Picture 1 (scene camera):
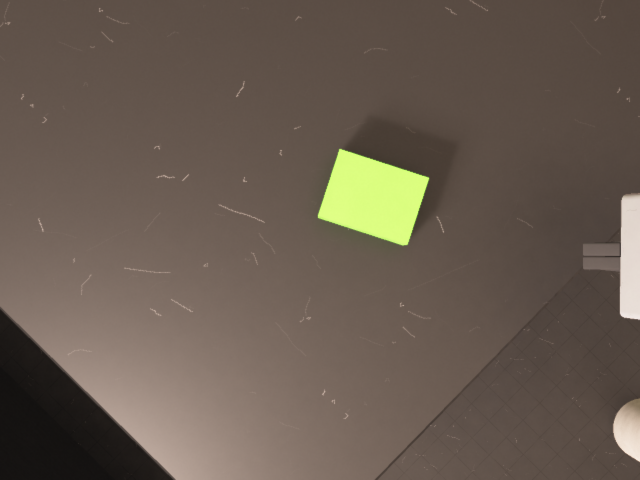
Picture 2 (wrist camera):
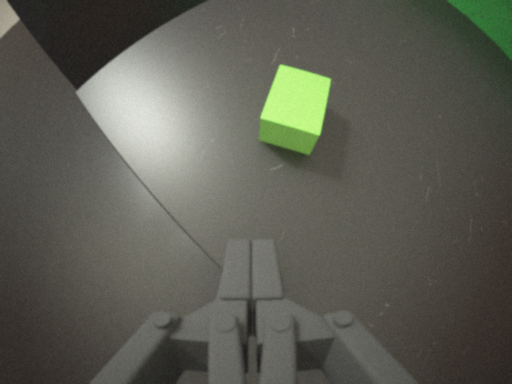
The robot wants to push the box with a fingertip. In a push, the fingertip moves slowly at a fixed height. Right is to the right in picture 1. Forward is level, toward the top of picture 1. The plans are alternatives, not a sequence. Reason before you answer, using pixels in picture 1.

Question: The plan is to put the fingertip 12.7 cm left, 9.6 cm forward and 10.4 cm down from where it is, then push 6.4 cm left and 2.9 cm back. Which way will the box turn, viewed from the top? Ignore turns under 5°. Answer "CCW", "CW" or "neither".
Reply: Center of mass: (372, 198)
Path: (388, 130) to (305, 168)
Looking along the push, its line passes 4.2 cm right of the center of mass.
Pushing on the right turns it counterclockwise.
Answer: CCW

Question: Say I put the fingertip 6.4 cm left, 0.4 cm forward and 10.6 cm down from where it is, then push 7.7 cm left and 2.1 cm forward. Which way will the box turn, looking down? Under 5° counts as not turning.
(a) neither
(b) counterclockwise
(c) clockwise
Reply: Center of mass: (372, 198)
Path: (471, 251) to (370, 224)
Looking along the push, its line passes 1.9 cm left of the center of mass.
Pushing on the left turns it clockwise.
Answer: c

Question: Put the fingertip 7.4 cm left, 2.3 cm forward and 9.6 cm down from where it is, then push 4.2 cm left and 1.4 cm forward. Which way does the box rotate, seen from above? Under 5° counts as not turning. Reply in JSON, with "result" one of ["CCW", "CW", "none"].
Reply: Center of mass: (372, 198)
Path: (460, 226) to (404, 208)
The line of the push goes through the center of mass.
That leaves almost no lever to turn it.
Answer: {"result": "none"}
